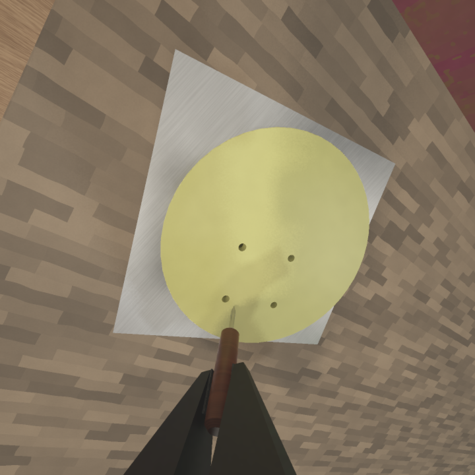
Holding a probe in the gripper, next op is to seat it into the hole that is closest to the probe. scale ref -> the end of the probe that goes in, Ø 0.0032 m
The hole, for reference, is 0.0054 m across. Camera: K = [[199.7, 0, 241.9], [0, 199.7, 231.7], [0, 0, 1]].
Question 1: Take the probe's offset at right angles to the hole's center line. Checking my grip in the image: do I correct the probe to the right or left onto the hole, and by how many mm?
Left, 3.7 mm
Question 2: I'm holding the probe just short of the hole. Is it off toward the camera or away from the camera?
It's off away from the camera.
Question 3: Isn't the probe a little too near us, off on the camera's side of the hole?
No
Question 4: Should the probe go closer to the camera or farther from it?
Closer
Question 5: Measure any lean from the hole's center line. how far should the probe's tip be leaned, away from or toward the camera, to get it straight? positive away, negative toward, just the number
+2°
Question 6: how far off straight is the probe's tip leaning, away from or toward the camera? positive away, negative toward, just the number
-2°
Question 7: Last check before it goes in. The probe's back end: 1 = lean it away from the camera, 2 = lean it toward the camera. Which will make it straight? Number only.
2
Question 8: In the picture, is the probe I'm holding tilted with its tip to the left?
No
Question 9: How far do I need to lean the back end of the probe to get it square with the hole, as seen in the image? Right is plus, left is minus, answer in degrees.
21°
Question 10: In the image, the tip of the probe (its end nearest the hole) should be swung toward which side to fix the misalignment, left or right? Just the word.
left
